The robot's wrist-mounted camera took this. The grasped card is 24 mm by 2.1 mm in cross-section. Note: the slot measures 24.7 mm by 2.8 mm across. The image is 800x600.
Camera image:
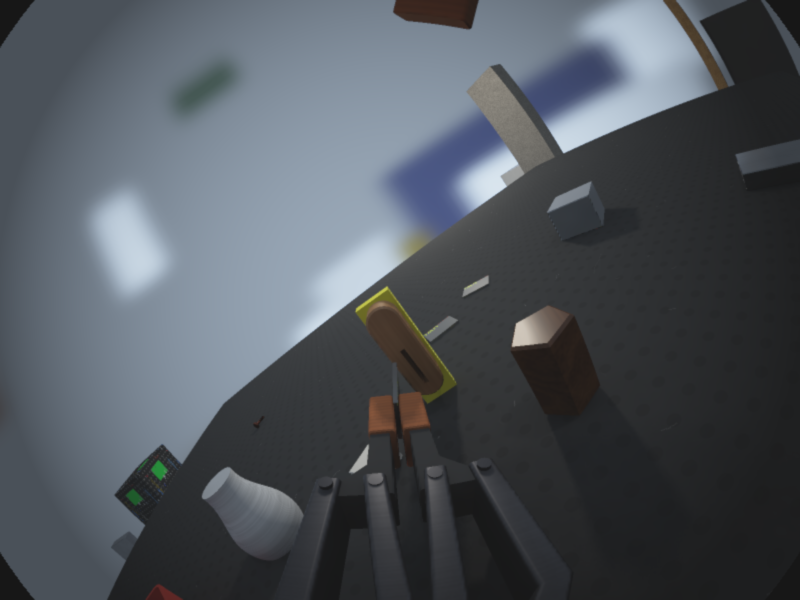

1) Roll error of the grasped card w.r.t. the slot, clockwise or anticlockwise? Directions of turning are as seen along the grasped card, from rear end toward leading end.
Clockwise

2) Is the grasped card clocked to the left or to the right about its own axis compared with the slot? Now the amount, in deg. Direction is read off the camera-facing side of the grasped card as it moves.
Right, 30°

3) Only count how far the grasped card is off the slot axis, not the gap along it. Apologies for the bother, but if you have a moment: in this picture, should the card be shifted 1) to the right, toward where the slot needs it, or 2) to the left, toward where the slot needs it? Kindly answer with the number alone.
1

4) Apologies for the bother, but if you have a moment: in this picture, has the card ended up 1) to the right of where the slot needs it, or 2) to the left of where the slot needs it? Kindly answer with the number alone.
2

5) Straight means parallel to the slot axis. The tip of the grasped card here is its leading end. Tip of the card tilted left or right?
Right

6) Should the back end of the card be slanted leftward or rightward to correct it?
It should be slanted rightward.

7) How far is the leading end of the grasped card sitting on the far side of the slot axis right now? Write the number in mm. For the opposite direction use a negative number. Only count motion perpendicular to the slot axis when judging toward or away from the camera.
4.2

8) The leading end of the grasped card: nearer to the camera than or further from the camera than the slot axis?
Further

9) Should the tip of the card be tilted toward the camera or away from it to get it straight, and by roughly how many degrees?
Away from the camera, 9°

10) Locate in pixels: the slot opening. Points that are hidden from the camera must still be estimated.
[414, 366]

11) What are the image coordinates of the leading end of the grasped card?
[396, 380]

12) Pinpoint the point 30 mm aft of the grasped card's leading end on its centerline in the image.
[397, 419]

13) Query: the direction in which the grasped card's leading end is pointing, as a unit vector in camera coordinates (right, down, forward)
[-0.03, -0.36, 0.93]

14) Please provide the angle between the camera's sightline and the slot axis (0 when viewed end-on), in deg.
25°

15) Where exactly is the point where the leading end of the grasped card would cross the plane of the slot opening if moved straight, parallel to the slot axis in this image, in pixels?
[396, 378]
